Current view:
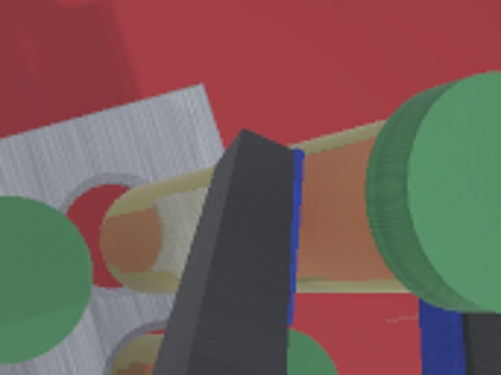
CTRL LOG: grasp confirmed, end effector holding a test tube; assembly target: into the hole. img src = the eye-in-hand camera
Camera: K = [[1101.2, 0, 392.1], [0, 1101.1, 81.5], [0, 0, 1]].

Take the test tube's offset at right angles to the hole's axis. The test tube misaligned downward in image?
Yes
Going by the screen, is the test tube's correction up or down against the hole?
The correction is up on the screen.
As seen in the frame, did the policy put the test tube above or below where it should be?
Below
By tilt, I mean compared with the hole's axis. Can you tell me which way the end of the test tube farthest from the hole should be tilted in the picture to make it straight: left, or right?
Left
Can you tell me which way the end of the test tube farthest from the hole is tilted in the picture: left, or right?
Right
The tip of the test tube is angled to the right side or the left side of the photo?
It is angled to the left side.
